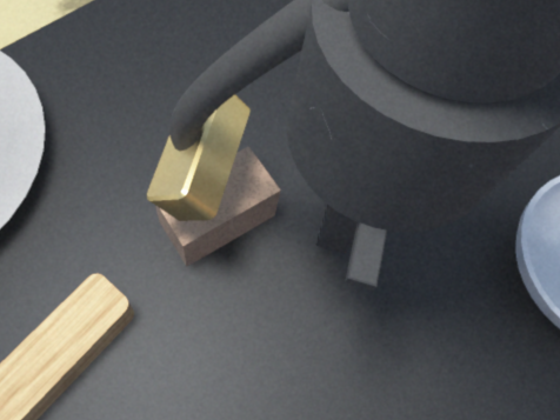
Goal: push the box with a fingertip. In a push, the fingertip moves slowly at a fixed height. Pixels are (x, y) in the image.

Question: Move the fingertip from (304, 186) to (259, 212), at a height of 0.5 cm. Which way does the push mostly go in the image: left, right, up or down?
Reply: left

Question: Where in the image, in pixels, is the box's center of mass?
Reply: (217, 207)

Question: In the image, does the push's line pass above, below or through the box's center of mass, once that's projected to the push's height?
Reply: Below it

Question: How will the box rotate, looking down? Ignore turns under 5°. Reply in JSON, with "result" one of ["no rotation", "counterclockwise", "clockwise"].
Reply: {"result": "clockwise"}
